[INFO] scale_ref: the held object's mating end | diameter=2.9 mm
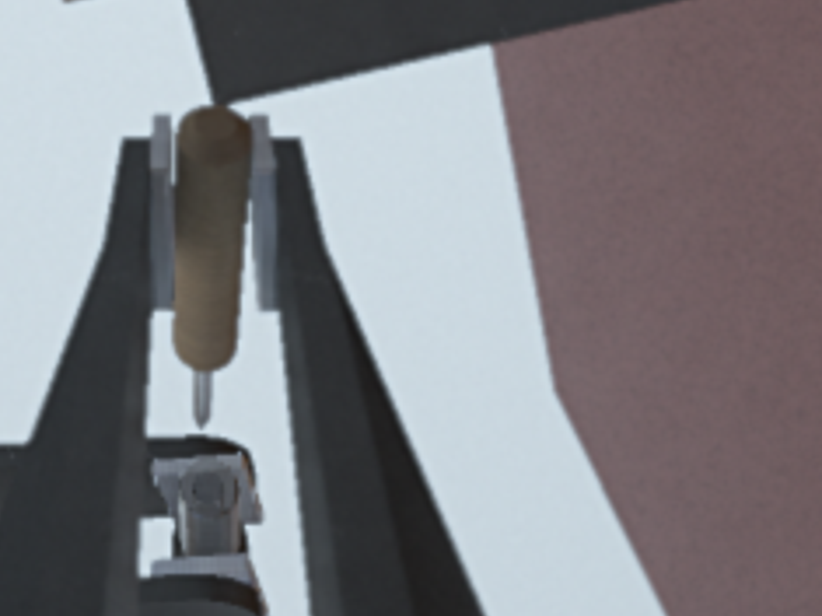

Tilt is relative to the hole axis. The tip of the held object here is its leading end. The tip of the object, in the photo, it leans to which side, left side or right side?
left

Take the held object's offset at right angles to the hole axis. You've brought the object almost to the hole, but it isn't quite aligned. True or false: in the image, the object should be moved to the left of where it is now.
False

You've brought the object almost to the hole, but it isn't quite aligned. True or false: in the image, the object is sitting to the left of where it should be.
True

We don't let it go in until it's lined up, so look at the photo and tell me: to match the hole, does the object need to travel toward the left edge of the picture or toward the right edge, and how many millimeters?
Toward the right edge, 0.8 mm

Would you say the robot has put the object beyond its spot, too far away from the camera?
Yes

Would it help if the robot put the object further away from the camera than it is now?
No

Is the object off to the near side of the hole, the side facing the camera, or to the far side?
far
